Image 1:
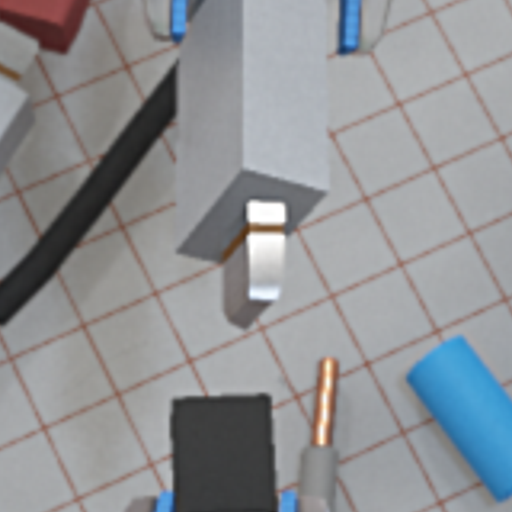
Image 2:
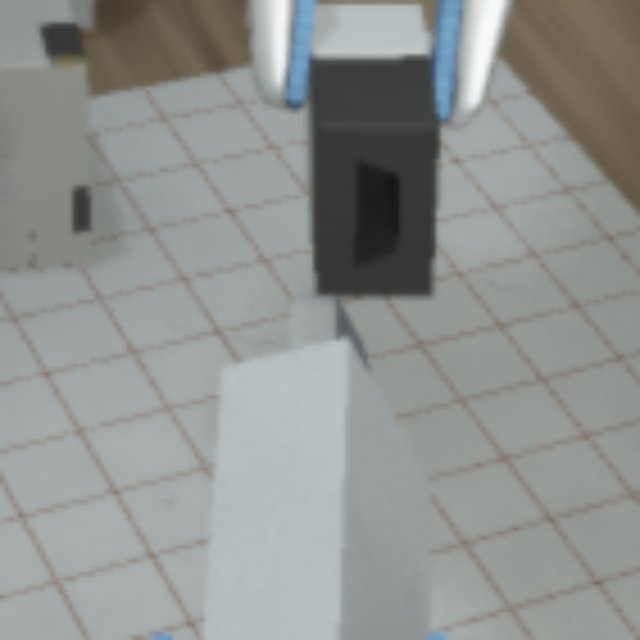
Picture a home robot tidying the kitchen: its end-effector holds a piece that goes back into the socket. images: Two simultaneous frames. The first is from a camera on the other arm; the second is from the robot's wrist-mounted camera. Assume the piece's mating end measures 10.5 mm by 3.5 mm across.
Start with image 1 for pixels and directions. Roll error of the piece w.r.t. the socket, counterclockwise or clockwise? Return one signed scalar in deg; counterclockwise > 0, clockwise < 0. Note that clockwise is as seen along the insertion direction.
22
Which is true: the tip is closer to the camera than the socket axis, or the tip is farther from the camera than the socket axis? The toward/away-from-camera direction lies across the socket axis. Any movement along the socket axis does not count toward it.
Farther
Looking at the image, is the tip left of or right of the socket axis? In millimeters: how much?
Right, 4 mm
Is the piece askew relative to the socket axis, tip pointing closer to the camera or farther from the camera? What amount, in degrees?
Closer, 15°
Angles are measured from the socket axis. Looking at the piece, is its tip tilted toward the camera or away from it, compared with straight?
toward
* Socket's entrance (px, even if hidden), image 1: (218, 411)
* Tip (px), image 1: (249, 312)
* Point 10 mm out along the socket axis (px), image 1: (213, 321)
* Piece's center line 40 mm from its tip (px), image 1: (249, 22)
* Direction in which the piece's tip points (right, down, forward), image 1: [0.02, 0.93, -0.37]
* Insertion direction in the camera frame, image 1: [0.07, 0.99, -0.13]
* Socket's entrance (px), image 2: (377, 214)
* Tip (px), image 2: (334, 322)
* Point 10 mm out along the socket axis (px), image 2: (384, 275)
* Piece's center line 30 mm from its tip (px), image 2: (323, 610)
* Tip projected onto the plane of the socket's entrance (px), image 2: (327, 249)
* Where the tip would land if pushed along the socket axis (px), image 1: (255, 415)
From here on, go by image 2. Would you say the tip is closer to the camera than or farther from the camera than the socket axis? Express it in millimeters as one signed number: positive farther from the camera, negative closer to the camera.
3
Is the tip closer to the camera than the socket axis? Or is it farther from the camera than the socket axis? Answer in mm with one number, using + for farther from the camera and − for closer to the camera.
3
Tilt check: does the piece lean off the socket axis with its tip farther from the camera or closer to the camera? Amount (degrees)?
Closer, 14°
